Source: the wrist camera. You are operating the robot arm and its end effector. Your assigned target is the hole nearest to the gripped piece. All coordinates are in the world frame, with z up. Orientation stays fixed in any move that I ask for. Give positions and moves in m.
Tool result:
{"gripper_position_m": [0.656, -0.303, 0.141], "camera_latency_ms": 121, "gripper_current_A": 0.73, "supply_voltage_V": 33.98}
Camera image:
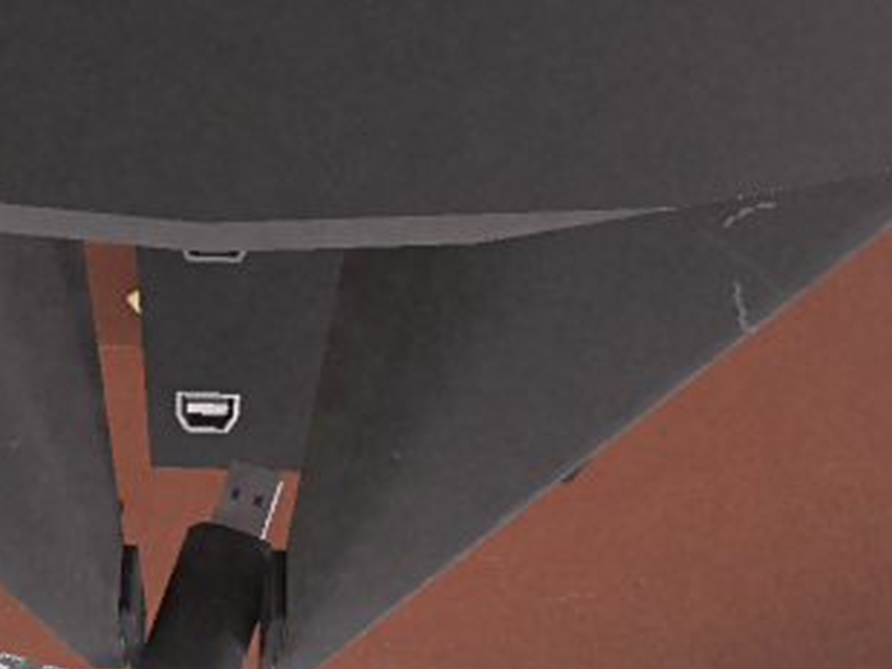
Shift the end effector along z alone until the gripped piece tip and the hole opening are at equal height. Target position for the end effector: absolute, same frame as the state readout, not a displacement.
[0.656, -0.303, 0.129]
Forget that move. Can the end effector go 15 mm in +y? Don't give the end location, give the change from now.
[0.000, 0.015, 0.000]
